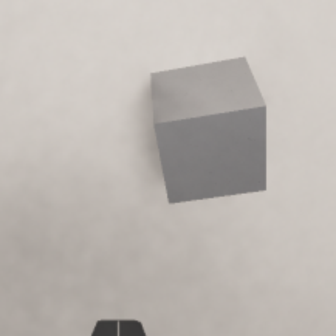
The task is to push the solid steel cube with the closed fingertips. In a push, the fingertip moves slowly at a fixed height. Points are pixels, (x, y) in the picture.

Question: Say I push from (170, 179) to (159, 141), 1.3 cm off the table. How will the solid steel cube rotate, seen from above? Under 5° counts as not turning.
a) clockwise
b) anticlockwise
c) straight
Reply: a

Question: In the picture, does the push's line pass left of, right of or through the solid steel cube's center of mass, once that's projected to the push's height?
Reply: Left of it

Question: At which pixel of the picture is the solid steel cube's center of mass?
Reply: (206, 130)
